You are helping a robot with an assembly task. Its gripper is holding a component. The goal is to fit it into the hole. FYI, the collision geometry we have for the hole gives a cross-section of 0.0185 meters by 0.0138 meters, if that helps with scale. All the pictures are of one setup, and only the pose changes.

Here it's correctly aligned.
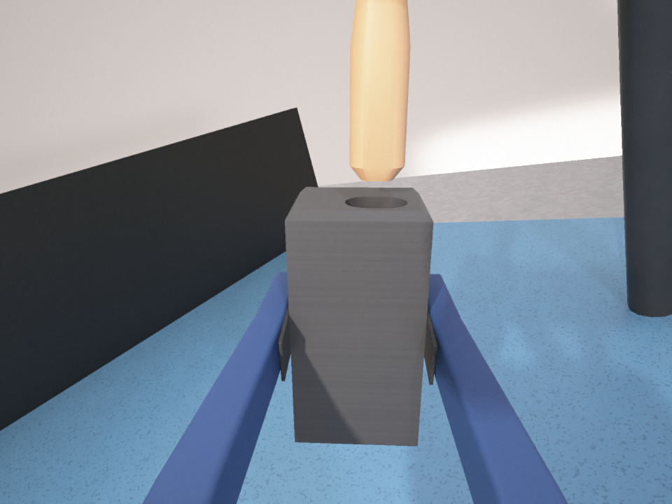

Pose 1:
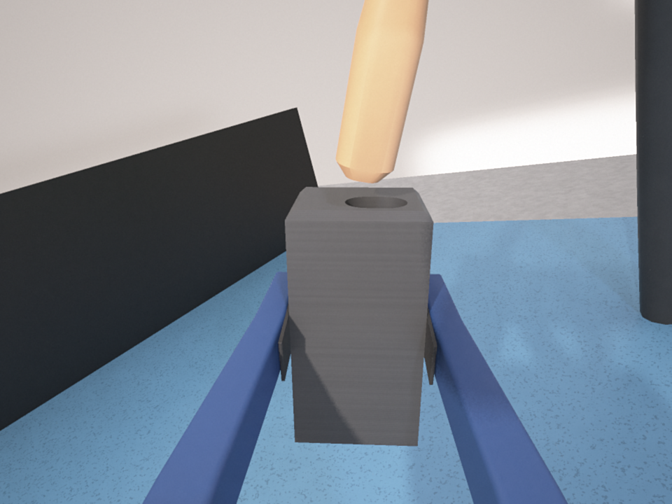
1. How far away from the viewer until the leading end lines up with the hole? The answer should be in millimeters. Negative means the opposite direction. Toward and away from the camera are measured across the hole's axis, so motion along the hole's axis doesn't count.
9.1
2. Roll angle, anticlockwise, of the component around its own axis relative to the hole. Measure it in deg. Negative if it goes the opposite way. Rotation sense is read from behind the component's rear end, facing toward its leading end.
2
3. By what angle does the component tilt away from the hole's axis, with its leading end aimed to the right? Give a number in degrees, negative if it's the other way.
-10
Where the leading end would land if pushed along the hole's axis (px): [361, 210]

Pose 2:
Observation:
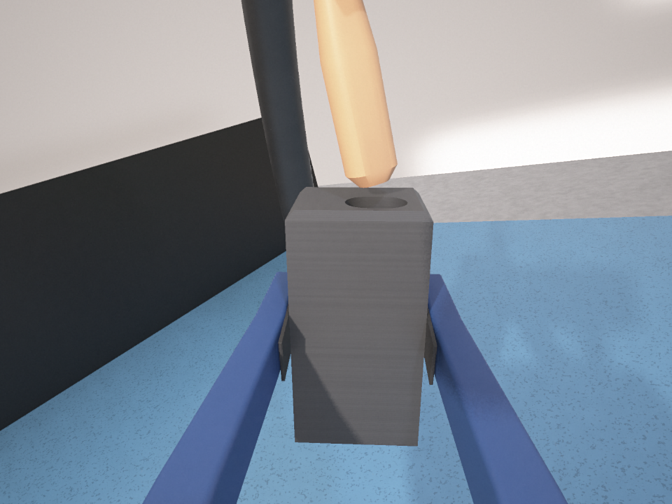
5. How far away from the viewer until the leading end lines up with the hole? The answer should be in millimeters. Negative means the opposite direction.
-2.4
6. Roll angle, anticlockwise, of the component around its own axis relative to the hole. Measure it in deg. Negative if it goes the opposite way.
22
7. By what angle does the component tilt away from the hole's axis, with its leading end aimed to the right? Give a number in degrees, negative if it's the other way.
12
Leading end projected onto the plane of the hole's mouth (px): [373, 200]

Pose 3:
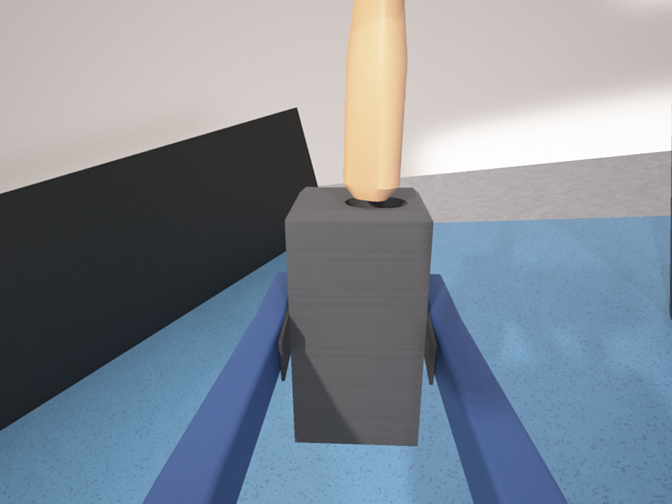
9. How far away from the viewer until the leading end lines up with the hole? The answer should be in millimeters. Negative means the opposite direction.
6.7
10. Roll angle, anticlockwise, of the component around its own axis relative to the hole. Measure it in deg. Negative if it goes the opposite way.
-23
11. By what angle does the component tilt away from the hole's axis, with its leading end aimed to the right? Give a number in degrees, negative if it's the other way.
-1
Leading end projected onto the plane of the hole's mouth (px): [370, 207]

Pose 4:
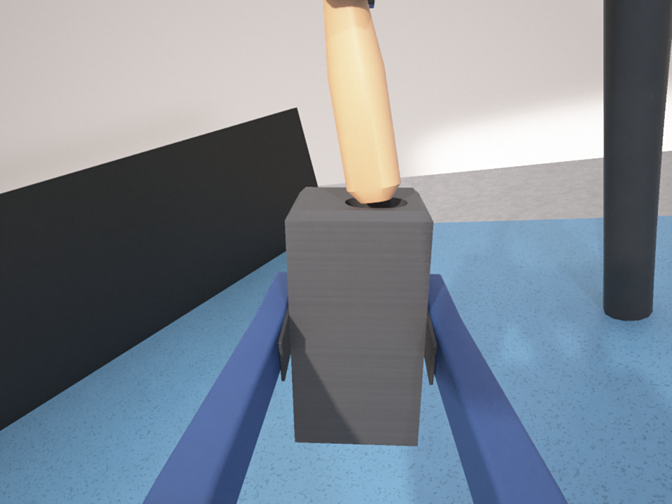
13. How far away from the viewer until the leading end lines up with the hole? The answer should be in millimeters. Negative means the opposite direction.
1.8
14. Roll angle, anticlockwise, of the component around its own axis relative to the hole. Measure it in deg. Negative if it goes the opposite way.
-18
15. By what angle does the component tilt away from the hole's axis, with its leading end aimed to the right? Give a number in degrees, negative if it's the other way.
10
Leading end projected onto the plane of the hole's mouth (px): [375, 203]

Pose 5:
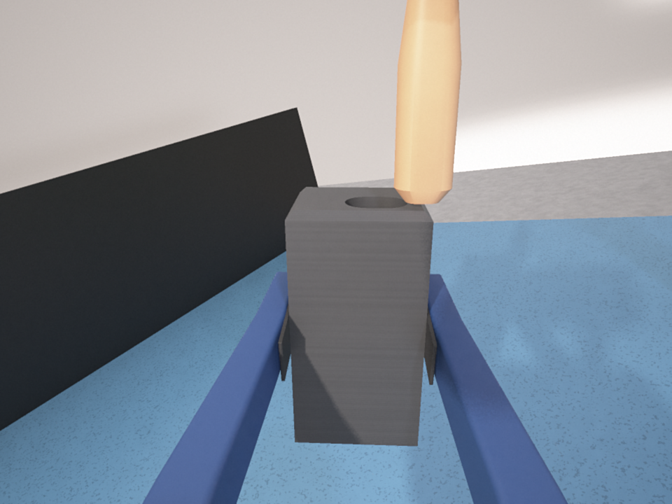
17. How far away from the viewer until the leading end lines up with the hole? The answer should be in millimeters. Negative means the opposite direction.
5.6
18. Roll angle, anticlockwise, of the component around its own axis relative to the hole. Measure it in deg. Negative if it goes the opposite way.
1
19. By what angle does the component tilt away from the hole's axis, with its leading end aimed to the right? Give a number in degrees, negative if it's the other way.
0
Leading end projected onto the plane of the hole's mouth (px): [421, 208]

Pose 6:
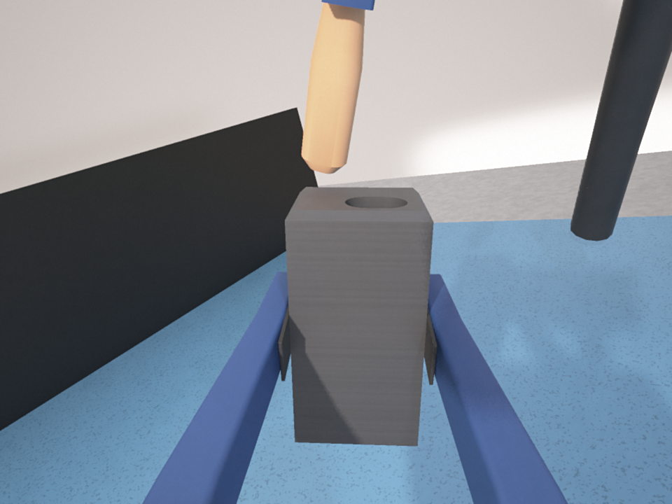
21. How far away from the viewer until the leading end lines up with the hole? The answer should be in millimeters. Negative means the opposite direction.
-27.6
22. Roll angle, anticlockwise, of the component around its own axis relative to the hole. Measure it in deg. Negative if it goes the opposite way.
-13
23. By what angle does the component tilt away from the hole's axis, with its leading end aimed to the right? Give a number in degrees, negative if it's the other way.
-8
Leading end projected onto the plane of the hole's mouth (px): [323, 182]

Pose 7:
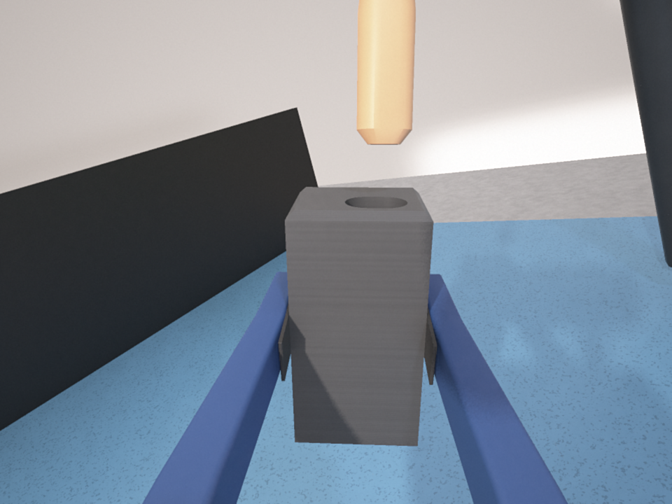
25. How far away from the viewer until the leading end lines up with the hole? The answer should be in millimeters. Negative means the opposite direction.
-2.5
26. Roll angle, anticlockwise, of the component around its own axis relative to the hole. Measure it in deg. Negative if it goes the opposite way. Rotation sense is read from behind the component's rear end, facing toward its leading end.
10
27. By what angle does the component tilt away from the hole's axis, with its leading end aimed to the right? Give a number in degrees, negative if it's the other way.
1
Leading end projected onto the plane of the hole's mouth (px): [382, 200]
